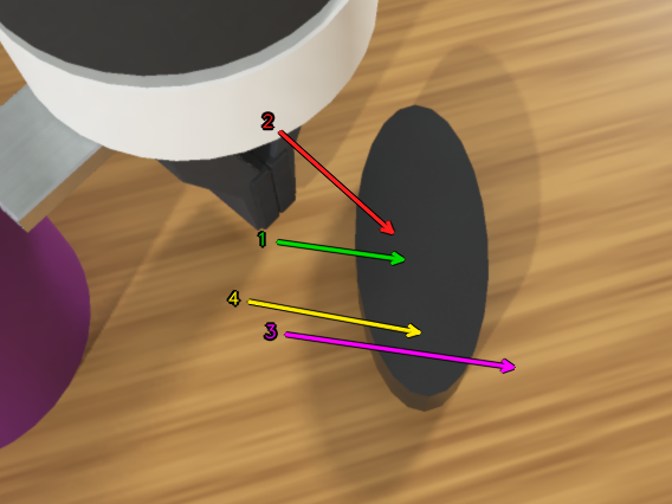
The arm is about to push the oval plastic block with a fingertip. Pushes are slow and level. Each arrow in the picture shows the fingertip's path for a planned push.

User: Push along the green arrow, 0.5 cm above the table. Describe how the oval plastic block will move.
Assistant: It slides along with almost no turn.
